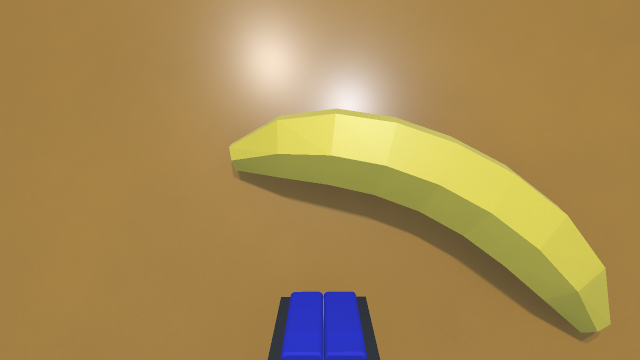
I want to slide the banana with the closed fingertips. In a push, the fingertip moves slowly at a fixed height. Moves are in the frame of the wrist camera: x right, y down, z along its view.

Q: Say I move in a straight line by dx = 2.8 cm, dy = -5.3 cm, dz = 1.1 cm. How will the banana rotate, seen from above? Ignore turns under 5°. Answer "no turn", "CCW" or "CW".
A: CW
